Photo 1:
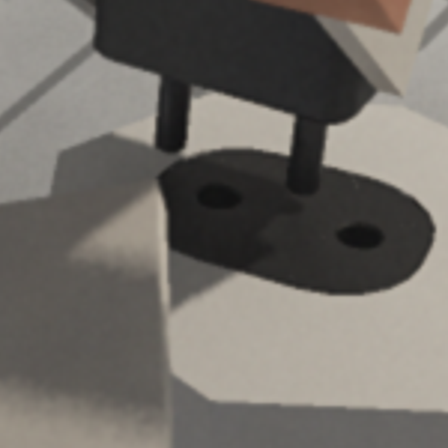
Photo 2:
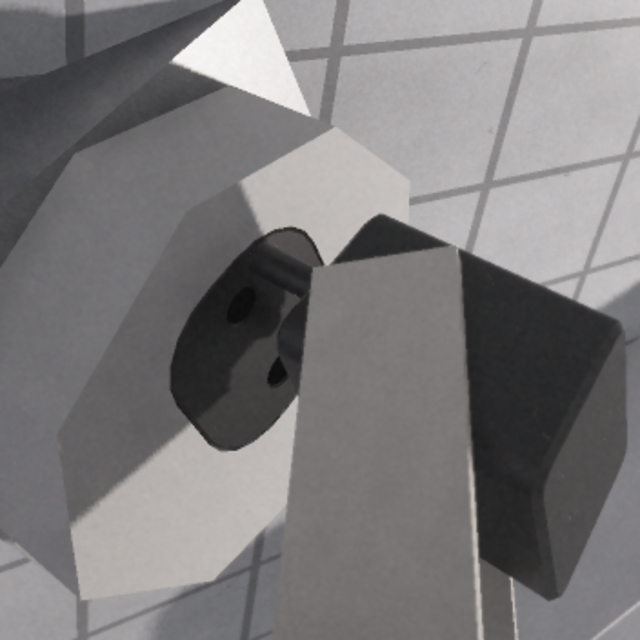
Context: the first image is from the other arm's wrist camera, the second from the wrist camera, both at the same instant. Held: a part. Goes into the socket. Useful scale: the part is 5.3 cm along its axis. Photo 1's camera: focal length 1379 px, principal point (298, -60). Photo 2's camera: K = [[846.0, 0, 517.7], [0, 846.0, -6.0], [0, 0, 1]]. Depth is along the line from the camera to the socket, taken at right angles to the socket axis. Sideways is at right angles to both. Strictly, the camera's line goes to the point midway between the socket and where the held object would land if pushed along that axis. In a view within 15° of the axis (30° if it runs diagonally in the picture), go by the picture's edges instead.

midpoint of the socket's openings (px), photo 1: (287, 215)
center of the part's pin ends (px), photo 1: (234, 168)
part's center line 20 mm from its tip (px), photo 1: (251, 27)
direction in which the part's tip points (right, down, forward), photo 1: [-0.12, 0.93, 0.34]
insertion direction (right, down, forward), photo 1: [-0.10, 0.94, 0.34]
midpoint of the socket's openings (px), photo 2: (263, 339)
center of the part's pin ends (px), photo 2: (273, 294)
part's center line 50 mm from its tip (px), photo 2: (568, 455)
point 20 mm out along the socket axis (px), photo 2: (363, 396)
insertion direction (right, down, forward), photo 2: [-0.86, -0.23, 0.46]
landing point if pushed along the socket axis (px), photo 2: (261, 287)
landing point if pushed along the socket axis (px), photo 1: (233, 184)
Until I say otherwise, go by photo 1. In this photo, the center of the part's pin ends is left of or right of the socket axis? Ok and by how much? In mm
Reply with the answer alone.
left, 7 mm
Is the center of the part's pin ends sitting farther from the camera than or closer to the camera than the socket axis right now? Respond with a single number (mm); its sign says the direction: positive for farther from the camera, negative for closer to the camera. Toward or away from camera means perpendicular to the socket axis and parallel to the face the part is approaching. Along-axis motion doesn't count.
6
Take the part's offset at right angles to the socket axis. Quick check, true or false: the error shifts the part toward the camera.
False
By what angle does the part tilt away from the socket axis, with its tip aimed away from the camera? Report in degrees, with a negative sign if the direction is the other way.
0
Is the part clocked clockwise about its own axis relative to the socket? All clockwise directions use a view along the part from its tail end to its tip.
yes
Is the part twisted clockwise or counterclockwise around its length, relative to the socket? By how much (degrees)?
clockwise, 3 degrees
